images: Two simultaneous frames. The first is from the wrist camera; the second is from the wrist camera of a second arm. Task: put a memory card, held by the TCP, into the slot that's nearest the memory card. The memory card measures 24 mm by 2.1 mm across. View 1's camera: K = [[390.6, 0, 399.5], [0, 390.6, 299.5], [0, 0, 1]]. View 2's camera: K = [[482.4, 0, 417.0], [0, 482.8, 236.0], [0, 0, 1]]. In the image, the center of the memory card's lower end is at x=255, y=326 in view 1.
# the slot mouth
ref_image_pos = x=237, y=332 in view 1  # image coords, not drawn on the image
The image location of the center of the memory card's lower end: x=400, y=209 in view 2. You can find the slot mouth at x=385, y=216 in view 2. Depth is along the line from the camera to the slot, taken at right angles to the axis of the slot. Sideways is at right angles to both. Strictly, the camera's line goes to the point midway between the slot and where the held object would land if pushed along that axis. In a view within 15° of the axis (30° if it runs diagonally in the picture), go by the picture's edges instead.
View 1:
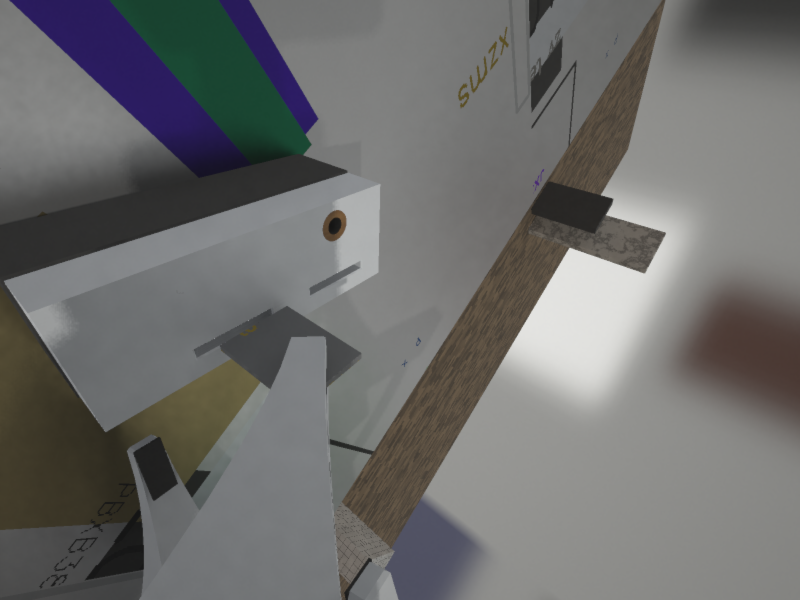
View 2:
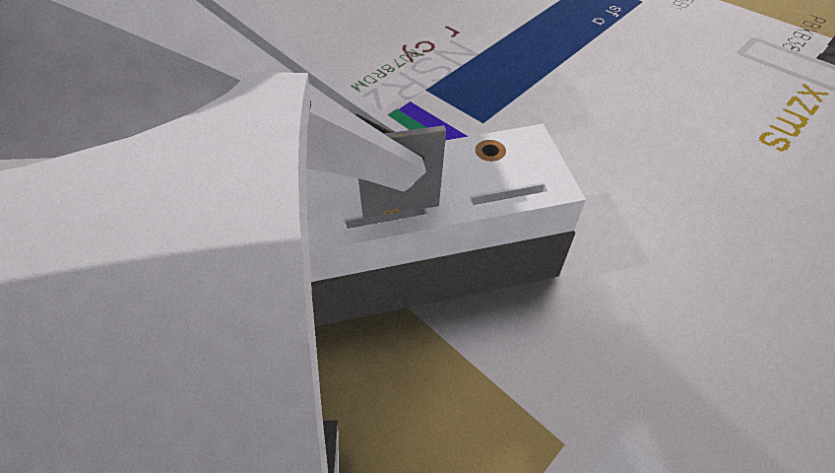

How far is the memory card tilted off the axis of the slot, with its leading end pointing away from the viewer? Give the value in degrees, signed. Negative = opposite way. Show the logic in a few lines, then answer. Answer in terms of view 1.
Leading end at x=255, y=326
30 mm back along its center line: x=327, y=376
If it were straight, that would be at x=323, y=376
The difference has a component of 3.9 px away from the viewer
At about 1.99 px/mm, that's 3.9 / 1.99 = 2.0 mm
Its tail end leans asin(2.0 / 30) = 4° that way, so its leading end points toward the viewer
So: -4
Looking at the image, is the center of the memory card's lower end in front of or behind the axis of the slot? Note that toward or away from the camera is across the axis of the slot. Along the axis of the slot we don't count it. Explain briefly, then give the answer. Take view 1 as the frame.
View 1: leading end at x=255, y=326, slot at x=237, y=332
View 2: leading end at x=400, y=209, slot at x=385, y=216
Let g be the gap along the axis, d the offset away from view 1's camera, and s the offset downward in view 1
s ≈ -4.6 mm
In view 1 it looks 2.9 mm out along the axis: 0.7 g + 0.71 d + 0.02 s = 2.9
In view 2 it looks 1.4 mm out along the axis: 0.64 g - 0.65 d - 0.41 s = 1.4
Solving: g = 1.8 mm, d = 2.5 mm
So: behind
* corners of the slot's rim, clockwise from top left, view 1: x=194, y=350, x=271, y=309, x=273, y=317, x=197, y=358
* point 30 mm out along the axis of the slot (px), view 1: x=303, y=383
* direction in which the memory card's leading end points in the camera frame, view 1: [-0.80, -0.42, 0.42]
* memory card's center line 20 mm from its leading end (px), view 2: x=400, y=165
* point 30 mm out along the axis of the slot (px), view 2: x=375, y=144
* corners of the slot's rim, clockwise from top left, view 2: x=344, y=220, x=423, y=205, x=425, y=213, x=345, y=227
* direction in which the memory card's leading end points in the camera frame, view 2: [-0.02, 0.57, 0.82]
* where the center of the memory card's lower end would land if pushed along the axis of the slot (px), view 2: x=401, y=213
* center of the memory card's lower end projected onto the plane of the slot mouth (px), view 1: x=252, y=324
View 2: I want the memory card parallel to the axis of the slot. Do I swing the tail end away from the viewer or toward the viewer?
away
